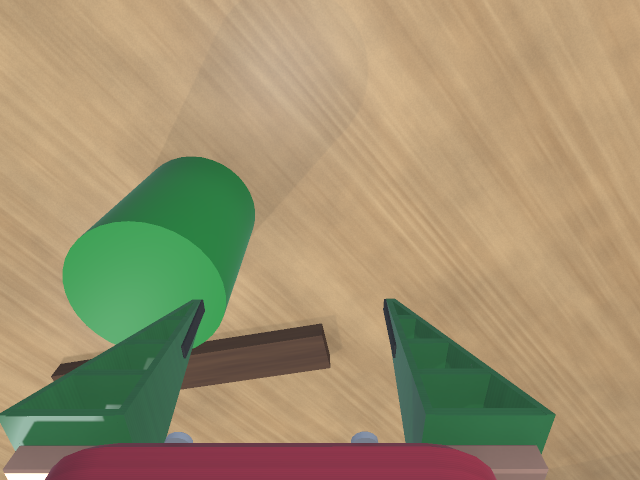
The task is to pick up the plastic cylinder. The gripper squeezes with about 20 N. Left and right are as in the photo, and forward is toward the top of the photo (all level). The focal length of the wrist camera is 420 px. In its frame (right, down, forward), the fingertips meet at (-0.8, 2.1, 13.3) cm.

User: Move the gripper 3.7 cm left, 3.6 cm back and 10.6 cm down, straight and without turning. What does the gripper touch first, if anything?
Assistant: The plastic cylinder

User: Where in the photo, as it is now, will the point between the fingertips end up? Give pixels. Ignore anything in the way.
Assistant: (243, 245)

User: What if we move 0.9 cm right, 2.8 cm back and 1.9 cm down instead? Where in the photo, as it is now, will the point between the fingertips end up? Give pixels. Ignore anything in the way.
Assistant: (321, 334)

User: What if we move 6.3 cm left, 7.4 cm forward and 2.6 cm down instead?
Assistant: (75, 44)
